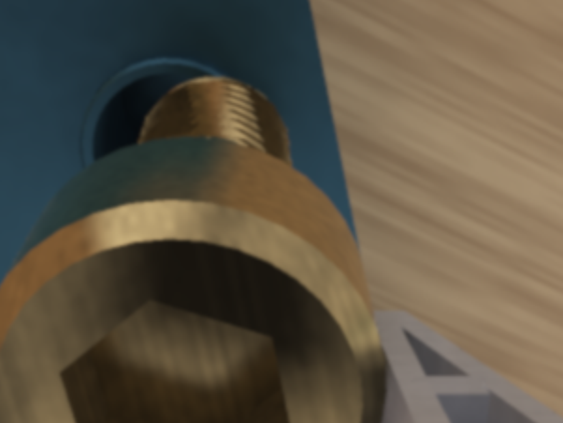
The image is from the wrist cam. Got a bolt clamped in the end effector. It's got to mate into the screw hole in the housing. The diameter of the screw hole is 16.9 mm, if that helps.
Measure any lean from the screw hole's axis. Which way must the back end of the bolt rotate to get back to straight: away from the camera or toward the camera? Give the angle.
Toward the camera, 2°

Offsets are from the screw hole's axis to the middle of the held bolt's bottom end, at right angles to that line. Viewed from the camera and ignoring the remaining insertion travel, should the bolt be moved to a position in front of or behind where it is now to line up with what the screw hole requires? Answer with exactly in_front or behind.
behind

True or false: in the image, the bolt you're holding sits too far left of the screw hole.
False

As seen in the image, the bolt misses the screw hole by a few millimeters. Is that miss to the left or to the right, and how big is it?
To the right, 4.6 mm

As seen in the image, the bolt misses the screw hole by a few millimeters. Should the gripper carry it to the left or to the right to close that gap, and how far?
To the left, 4.6 mm
